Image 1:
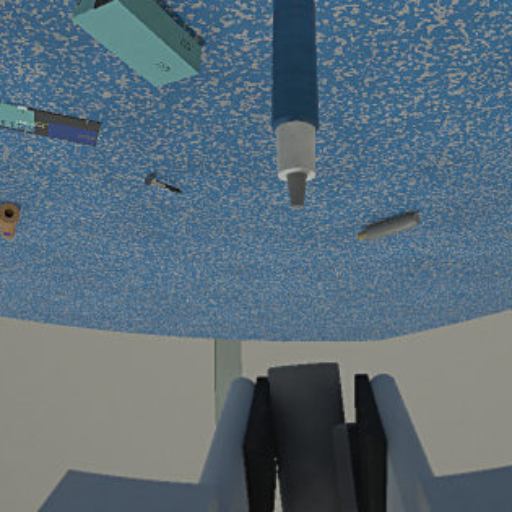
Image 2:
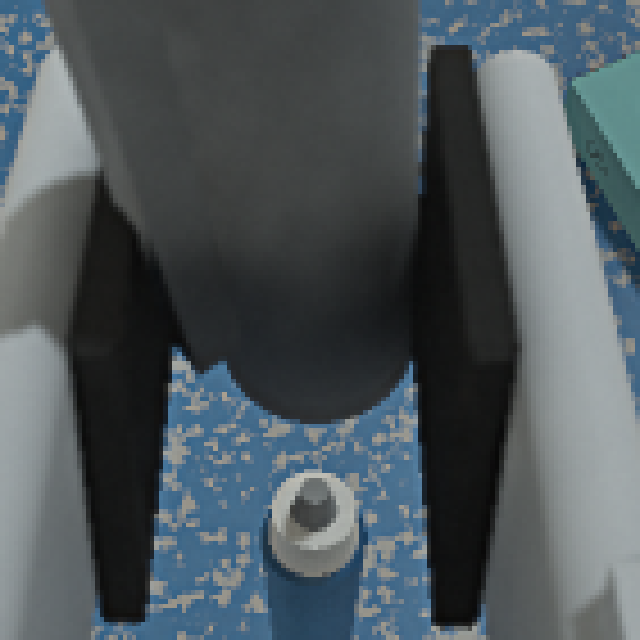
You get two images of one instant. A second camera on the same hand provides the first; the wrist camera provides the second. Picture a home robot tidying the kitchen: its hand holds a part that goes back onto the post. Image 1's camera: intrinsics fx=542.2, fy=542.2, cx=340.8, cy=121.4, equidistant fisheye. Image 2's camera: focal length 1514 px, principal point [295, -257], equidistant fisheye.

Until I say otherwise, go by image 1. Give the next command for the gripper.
Tilt the part's tail end 3° to the left, pivoting on its leading end. Move the part 0.0020 m toward the viewer. Then push it straight on.
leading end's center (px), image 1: [302, 365]
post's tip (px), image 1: [297, 207]
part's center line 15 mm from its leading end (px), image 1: [313, 467]
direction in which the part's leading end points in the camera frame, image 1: [-0.11, -0.88, 0.47]
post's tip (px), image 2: [314, 490]
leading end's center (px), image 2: [318, 336]
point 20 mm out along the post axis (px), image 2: [316, 392]
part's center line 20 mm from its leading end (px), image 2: [294, 161]
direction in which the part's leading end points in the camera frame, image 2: [0.06, 0.69, 0.72]
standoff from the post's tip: 0.0234 m
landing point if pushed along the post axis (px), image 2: [316, 461]
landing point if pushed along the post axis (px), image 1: [297, 211]
